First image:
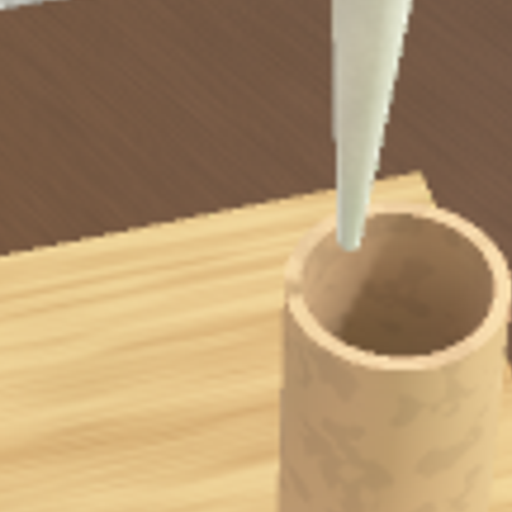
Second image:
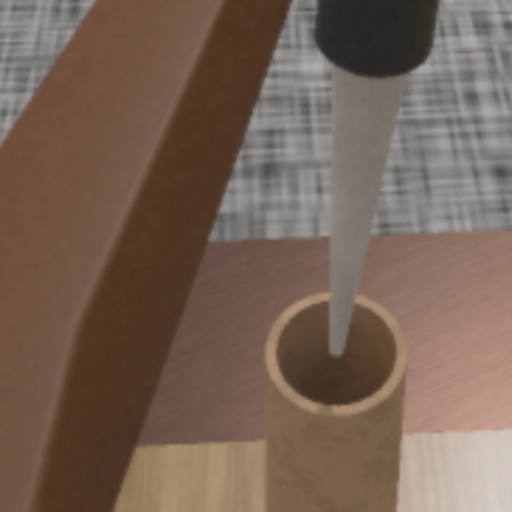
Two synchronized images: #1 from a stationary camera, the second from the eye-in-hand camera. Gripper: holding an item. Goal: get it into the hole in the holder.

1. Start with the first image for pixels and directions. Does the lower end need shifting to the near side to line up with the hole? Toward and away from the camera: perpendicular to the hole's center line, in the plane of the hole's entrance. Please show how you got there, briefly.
The first image: lower end at [349, 241], hole at [397, 283]
The second image: lower end at [336, 349], hole at [336, 350]
Let g be the gap along the axis, d the offset away from the first image's camera, and s the offset to the right in the first image
s ≈ -4.2 mm
In the first image it looks 3.1 mm out along the axis: 0.68 g + 0.74 d + 0.01 s = 3.1
In the second image it looks 0.0 mm across the axis (right is positive): -0.96 d + 0.27 s = 0.0
Solving: g = 5.9 mm, d = -1.2 mm
Answer: no
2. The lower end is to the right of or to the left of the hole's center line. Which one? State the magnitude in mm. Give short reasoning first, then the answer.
Lower end at [349, 241], hole at [397, 283]
Gap along the axis ≈ 5.9 mm
Pushed straight in, it lands at [346, 291]
Its miss has a component of 50.9 px left
Scale that way ≈ 12.04 px/mm
Offset = 50.9 / 12.04 = 4.2 mm
Answer: left, 4.2 mm
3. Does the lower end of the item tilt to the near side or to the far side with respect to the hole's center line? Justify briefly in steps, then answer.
If it were straight, the item would be seen about 43° from end-on
It's seen about 40° from end-on
Its tail end leans 43 - 40 = 3° to the near side, so its lower end points to the far side
Answer: far side
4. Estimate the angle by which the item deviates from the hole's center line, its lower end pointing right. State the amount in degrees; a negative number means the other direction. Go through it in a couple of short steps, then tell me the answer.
Lower end at [349, 241]
20 mm back along its center line: [364, 74]
If it were straight, that would be at [357, 63]
The difference has a component of 7.2 px right
At about 12.98 px/mm, that's 7.2 / 12.98 = 0.6 mm
Its tail end leans asin(0.6 / 20) = 2° that way, so its lower end points left
Answer: -2
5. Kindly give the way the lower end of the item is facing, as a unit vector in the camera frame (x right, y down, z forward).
[-0.05, 0.71, 0.71]
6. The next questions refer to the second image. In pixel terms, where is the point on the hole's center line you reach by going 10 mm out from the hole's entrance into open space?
[338, 299]
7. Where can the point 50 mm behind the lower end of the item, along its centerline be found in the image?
[372, 50]
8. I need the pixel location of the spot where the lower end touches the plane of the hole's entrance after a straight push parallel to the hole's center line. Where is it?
[335, 380]
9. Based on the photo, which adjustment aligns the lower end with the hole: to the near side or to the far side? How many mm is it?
far side, 4.4 mm
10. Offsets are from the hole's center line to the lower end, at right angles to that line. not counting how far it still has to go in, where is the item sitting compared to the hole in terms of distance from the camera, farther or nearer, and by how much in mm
nearer, 4.4 mm
